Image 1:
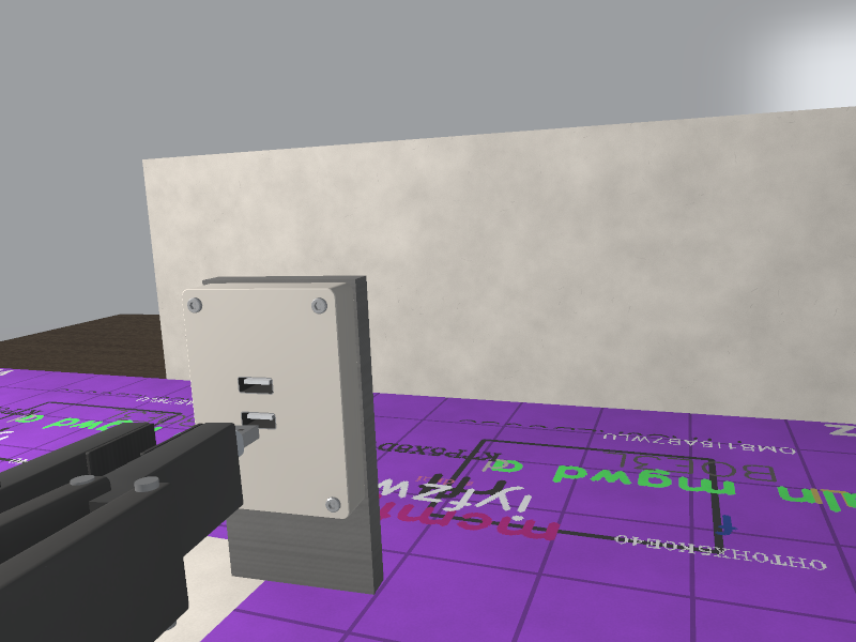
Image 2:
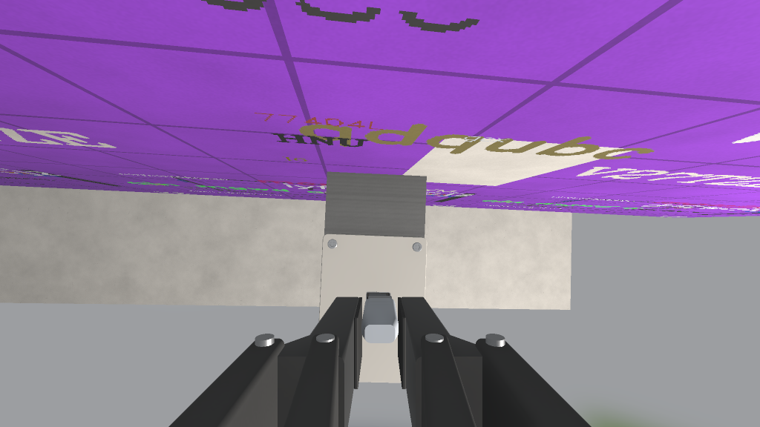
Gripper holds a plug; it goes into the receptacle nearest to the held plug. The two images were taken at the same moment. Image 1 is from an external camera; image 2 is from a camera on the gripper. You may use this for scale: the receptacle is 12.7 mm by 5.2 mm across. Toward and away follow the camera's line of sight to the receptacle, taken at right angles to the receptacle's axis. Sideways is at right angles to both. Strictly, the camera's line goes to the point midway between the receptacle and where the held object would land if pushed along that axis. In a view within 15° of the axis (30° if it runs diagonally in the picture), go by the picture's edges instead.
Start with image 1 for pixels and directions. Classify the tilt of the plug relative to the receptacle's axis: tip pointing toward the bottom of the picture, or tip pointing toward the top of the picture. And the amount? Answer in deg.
0.8° down

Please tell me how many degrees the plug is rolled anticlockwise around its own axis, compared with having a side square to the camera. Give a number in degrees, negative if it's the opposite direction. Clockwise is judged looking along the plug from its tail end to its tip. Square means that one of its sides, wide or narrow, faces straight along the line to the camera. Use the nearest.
-27.7

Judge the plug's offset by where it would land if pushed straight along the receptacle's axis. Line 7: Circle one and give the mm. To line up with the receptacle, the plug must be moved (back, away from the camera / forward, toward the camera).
Forward, toward the camera, 0.8 mm

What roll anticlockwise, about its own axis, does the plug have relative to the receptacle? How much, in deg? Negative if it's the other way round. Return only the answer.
2.3
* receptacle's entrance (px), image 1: (258, 420)
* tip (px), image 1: (242, 431)
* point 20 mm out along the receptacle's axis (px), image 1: (226, 440)
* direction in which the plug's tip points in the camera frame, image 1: [0.25, -0.14, 0.96]
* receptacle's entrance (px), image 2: (378, 297)
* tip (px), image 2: (380, 300)
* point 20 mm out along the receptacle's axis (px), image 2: (379, 306)
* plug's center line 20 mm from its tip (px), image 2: (380, 312)
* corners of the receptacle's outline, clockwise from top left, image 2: (366, 292), (390, 292), (389, 302), (366, 301)
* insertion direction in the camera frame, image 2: [-0.04, 0.04, 1.00]
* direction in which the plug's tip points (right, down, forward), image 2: [0.00, 0.00, 1.00]
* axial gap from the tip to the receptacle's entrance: 9.5 mm
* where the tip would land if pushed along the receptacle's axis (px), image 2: (379, 296)
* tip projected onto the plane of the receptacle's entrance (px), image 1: (257, 422)
